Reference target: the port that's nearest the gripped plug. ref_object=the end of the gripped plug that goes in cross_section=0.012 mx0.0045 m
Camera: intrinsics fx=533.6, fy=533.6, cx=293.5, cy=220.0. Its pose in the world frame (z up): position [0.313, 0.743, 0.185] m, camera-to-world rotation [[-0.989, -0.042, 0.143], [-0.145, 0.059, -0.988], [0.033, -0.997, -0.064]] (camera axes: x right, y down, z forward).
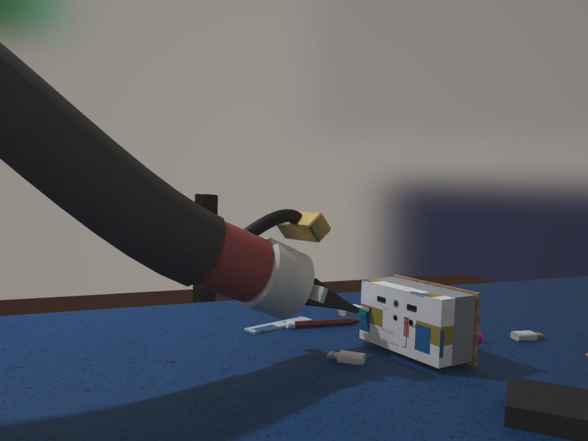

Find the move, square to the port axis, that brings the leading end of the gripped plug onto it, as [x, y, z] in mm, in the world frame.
[-0.1, 0.1, -0.8]
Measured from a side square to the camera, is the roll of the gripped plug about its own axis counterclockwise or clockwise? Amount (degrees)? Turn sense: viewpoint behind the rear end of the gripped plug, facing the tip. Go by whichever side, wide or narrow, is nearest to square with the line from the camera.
Can't tell exactly from this view: somewhere between 33 deg clockwise and 2 deg counterclockwise. A closer look or another angle would help.
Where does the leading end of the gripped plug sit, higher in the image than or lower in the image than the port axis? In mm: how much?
0.9 mm higher
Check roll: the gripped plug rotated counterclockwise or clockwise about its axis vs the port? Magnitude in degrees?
Can't tell exactly from this view: somewhere between 25 deg clockwise and 10 deg counterclockwise. A closer look or another angle would help.
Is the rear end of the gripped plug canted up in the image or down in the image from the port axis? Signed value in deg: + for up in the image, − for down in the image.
1
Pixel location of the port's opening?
(367, 309)
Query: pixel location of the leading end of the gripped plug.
(366, 308)
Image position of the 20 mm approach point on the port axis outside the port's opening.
(354, 310)
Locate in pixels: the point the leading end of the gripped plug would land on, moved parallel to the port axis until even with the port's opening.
(366, 308)
